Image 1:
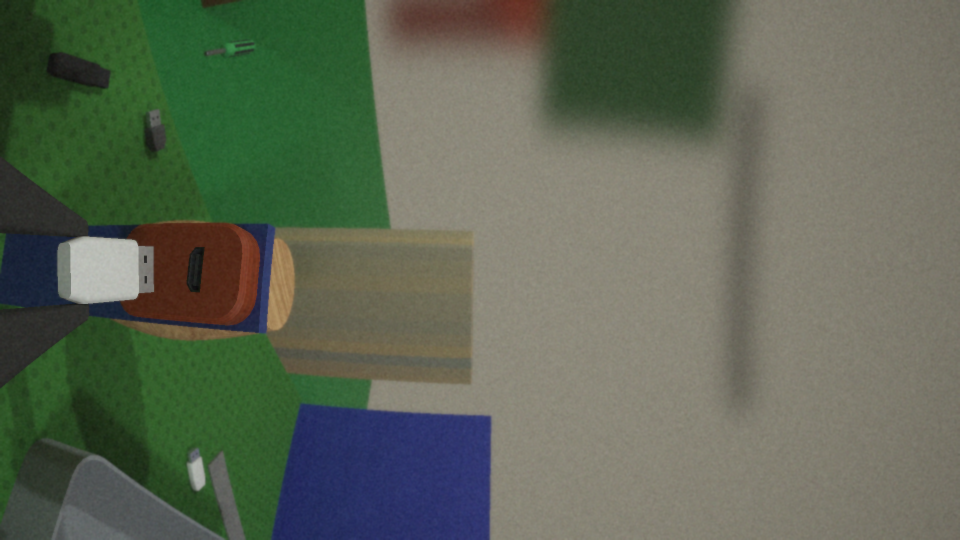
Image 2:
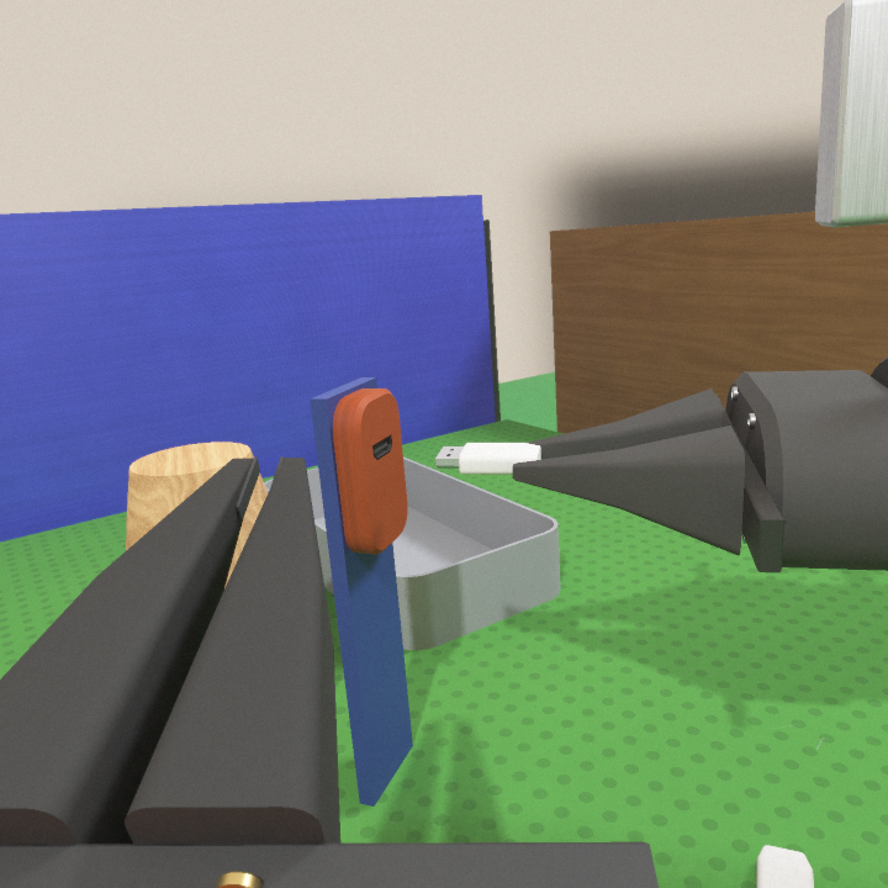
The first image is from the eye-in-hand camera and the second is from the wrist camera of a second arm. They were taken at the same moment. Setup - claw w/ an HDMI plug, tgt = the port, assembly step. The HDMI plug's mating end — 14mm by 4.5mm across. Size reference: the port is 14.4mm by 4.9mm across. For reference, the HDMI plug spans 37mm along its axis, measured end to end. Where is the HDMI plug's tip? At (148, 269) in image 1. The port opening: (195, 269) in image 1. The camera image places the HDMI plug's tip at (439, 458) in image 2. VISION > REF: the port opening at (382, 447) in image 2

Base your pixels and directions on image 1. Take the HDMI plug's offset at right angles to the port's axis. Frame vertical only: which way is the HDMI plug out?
Toward the bottom

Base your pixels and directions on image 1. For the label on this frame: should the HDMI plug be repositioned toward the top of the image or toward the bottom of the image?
Top

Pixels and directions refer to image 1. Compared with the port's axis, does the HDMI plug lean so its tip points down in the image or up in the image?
Up

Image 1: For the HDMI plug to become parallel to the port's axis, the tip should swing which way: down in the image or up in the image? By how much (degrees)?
9.5° down

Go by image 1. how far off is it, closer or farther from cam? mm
farther, 3.5 mm

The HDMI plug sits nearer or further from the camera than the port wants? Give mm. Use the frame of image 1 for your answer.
Further, 3.5 mm.

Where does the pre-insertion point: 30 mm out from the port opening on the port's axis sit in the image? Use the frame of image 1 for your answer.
(142, 253)

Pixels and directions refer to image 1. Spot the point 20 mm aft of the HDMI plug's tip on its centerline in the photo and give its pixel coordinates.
(106, 269)

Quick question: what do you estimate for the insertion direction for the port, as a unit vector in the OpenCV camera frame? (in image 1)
[0.00, 0.16, 0.99]

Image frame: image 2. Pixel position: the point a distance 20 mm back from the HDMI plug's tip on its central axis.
(493, 458)

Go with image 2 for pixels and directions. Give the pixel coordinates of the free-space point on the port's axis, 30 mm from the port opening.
(457, 450)

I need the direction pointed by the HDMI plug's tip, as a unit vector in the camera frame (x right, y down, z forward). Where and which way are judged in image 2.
[-0.98, 0.00, 0.21]

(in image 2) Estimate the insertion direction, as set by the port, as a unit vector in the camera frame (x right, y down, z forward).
[-0.93, -0.03, 0.37]

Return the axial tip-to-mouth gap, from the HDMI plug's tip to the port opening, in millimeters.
21.1

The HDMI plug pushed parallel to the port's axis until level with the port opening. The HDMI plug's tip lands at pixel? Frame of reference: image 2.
(388, 456)

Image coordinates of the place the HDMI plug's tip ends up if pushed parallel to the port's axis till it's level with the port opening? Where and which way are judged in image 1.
(184, 278)

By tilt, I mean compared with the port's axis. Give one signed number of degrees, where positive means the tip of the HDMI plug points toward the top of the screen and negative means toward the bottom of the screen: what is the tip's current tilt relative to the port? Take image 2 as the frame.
-2.1

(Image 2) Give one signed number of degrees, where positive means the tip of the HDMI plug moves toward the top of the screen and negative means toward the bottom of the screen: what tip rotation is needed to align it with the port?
2.1

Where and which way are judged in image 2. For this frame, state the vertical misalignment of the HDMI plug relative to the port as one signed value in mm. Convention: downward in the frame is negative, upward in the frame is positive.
-3.0 mm

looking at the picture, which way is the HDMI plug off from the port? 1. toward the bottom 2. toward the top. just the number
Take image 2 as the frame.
1

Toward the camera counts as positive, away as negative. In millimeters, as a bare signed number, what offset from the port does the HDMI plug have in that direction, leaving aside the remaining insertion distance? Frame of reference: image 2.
-4.6

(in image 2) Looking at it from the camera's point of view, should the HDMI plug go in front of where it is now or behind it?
front
